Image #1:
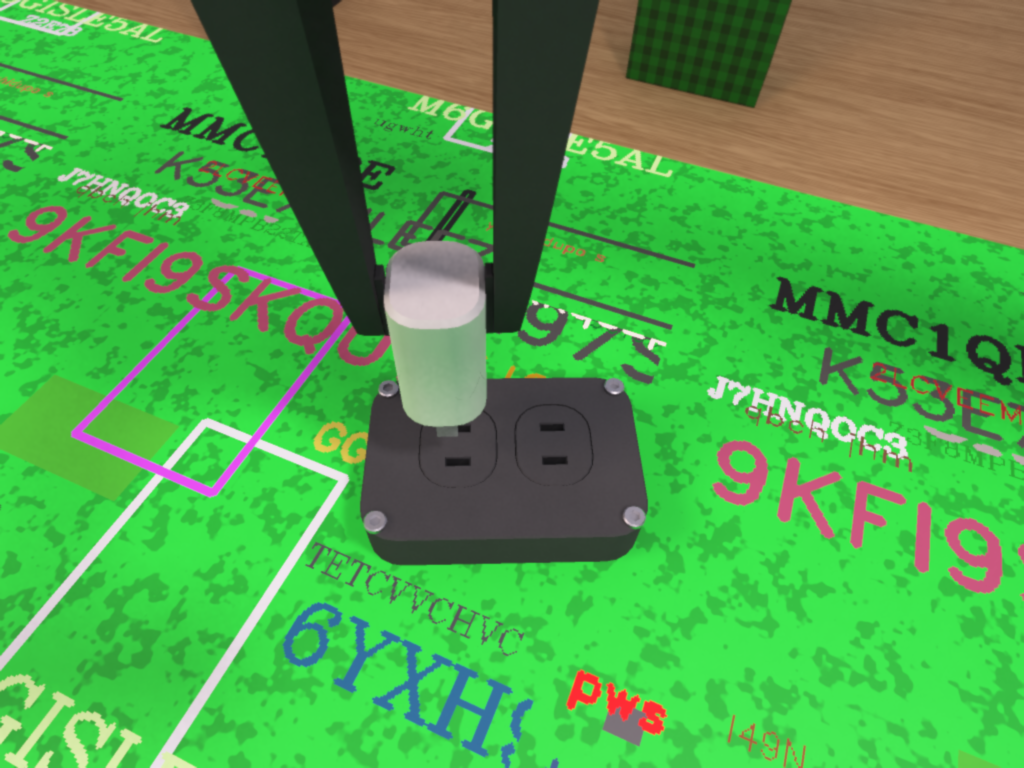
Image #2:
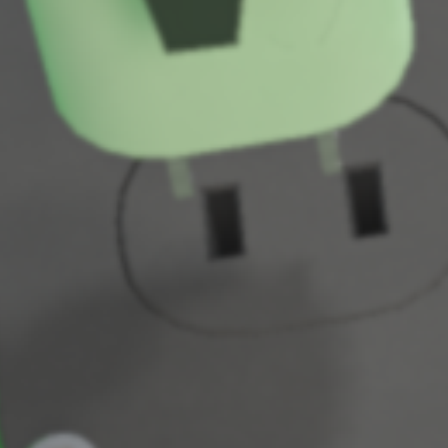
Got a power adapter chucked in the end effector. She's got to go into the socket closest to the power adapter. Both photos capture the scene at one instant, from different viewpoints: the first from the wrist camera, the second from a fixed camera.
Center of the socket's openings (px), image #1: (458, 444)
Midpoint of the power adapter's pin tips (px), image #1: (447, 417)
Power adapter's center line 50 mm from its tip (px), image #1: (437, 306)
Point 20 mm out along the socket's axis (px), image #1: (455, 409)
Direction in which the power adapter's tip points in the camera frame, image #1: [-0.02, 0.60, 0.80]
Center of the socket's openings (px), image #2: (294, 210)
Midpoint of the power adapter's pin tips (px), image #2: (255, 158)
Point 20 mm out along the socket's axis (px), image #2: (267, 74)
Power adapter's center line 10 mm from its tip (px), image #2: (240, 88)
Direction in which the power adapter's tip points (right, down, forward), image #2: [0.01, 0.60, 0.80]
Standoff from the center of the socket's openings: 12.1 mm
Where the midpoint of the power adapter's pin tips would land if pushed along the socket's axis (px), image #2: (272, 239)
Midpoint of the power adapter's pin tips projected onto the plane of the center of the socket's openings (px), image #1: (449, 438)
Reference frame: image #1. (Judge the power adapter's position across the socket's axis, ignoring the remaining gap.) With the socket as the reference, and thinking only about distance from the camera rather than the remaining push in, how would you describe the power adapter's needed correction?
Closer to the camera
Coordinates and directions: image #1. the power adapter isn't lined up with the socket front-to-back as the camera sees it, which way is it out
back, away from the camera
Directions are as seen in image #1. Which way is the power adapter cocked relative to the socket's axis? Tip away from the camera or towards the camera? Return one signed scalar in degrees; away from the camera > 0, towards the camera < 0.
0.0
